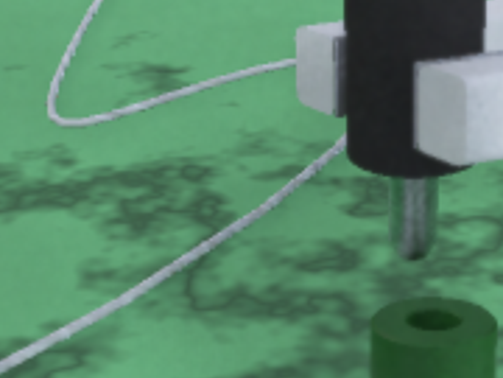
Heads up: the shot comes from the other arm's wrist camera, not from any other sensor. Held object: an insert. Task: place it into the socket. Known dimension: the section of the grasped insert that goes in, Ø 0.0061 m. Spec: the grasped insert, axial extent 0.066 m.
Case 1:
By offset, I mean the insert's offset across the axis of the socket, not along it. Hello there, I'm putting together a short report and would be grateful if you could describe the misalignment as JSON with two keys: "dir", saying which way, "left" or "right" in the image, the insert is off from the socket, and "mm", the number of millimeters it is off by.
{"dir": "left", "mm": 3}
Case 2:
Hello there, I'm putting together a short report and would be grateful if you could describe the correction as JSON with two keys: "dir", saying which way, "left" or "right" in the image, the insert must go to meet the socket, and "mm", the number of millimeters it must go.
{"dir": "right", "mm": 3}
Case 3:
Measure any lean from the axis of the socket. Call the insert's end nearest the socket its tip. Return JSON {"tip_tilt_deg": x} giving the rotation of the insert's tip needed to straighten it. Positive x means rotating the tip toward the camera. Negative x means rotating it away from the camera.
{"tip_tilt_deg": 7}
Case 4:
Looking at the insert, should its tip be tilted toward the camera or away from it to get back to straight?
toward
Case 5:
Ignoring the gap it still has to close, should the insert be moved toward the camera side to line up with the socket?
Yes
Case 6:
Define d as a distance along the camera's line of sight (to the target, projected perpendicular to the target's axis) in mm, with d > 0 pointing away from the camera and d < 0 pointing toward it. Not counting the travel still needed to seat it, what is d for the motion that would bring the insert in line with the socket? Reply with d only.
-3
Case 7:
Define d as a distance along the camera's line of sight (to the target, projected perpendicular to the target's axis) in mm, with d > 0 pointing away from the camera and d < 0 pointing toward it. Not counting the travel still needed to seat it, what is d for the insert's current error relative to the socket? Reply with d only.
3
